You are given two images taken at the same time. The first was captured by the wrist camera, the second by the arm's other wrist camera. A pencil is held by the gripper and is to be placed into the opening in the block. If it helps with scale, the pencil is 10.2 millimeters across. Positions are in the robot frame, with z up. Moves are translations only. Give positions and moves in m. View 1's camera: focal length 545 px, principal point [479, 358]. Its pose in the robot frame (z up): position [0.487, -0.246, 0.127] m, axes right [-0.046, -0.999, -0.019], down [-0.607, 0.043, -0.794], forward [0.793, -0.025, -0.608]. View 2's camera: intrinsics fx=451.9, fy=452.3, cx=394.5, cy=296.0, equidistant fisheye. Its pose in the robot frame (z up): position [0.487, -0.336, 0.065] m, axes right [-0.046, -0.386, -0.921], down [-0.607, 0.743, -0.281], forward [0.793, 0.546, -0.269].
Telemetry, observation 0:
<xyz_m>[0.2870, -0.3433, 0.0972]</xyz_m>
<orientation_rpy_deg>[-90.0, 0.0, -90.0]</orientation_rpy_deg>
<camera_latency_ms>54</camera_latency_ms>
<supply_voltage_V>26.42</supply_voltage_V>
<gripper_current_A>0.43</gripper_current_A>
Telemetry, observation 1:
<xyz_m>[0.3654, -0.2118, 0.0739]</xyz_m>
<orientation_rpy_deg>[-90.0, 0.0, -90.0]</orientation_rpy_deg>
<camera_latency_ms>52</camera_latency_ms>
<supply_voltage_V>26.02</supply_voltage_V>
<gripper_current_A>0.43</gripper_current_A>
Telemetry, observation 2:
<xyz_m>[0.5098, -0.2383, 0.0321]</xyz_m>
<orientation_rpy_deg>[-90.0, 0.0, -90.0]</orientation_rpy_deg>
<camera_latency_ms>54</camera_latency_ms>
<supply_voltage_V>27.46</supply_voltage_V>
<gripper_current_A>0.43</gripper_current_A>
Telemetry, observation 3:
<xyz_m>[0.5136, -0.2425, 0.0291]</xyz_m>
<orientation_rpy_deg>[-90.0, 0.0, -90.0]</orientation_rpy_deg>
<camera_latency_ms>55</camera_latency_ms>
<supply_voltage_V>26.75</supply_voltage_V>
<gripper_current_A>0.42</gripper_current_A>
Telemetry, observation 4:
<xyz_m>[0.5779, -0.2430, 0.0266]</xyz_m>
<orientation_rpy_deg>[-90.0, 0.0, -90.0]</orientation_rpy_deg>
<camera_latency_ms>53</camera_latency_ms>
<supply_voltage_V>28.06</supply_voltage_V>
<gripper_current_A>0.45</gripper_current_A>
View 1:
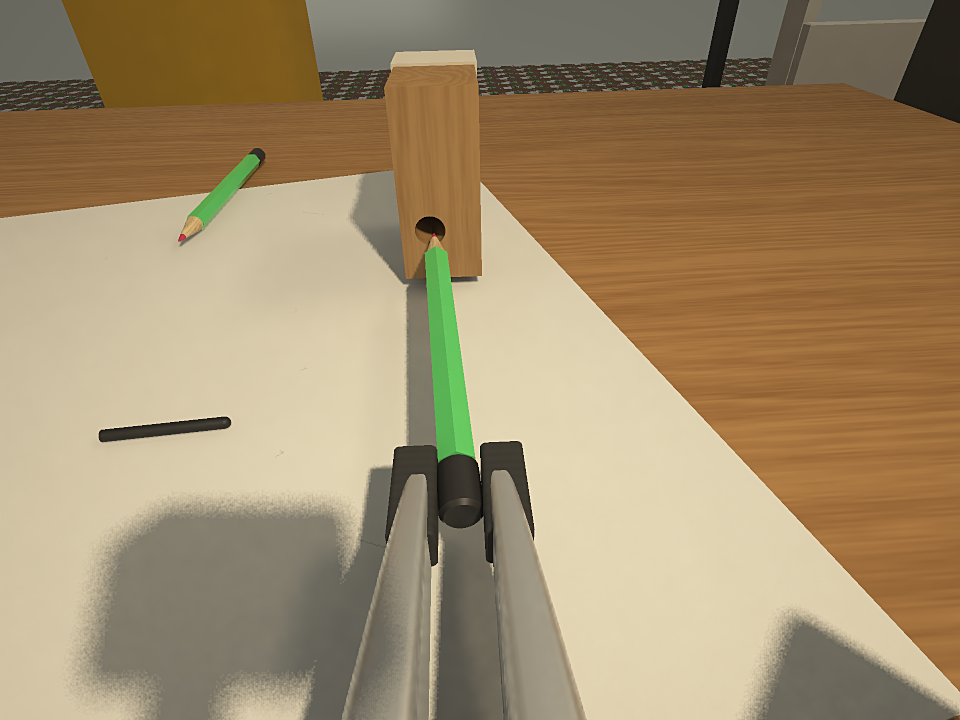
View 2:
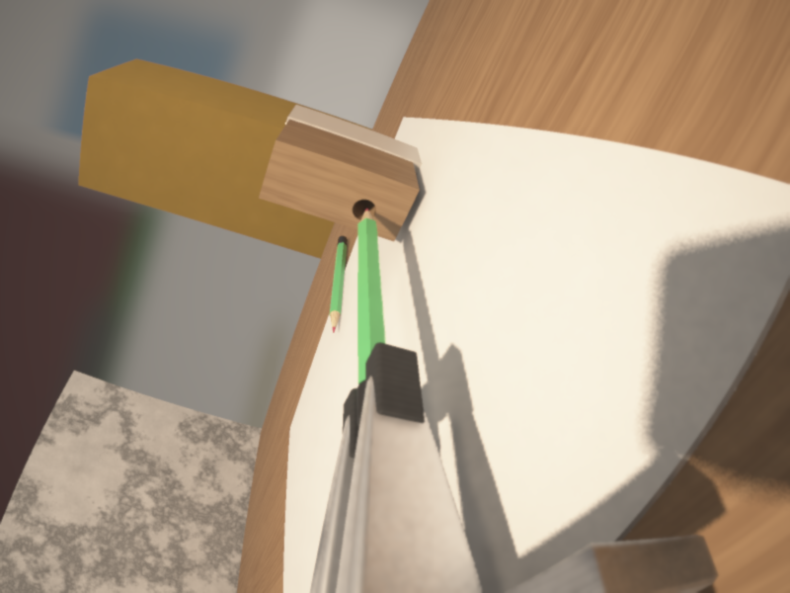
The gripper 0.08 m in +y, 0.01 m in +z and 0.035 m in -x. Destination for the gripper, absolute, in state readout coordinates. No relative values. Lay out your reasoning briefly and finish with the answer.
Now at [0.5779, -0.2430, 0.0266]
Move by [-0.0350, 0.0800, 0.0100]
x: 0.5779 - 0.0350 = 0.5429
y: -0.2430 + 0.0800 = -0.1630
z: 0.0266 + 0.0100 = 0.0366
=> [0.5429, -0.1630, 0.0366]
